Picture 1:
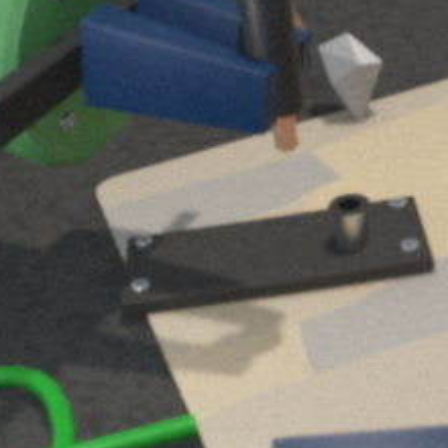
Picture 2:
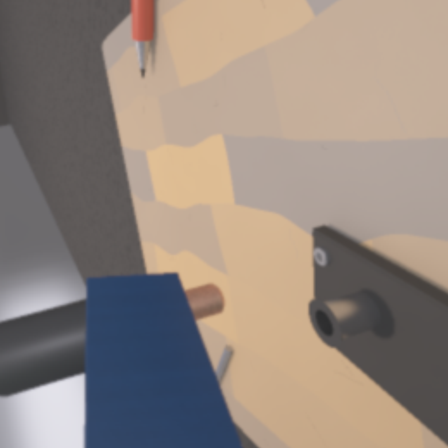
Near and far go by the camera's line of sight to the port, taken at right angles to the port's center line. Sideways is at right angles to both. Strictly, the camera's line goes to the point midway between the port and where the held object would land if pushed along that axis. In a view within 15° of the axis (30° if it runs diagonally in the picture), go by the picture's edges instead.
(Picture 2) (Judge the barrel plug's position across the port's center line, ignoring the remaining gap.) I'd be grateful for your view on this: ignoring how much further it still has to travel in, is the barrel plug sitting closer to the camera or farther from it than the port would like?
closer
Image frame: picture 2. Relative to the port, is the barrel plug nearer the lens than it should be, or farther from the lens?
Nearer
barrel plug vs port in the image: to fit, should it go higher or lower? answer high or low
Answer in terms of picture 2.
low
